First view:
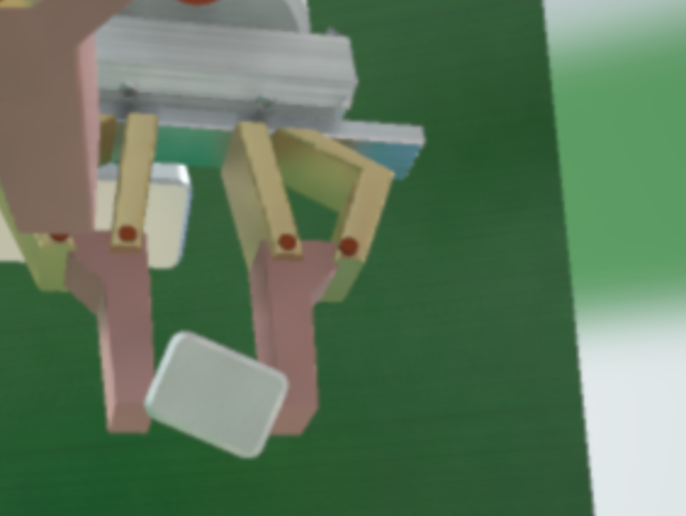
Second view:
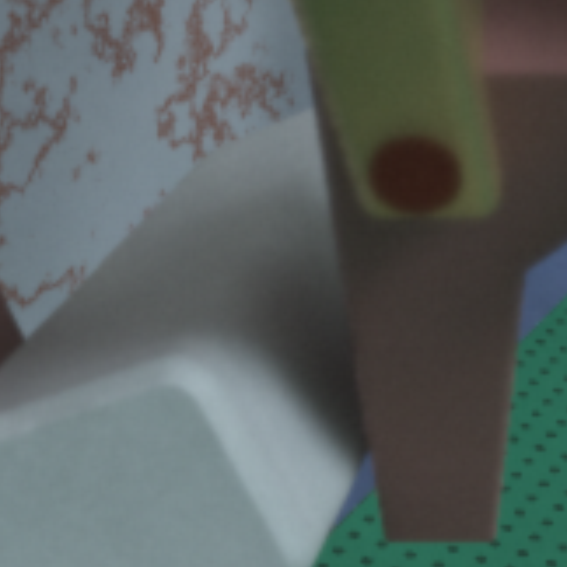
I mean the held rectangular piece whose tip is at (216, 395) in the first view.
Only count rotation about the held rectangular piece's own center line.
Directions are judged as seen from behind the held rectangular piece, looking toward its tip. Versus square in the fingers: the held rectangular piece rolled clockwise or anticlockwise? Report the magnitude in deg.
22° anticlockwise
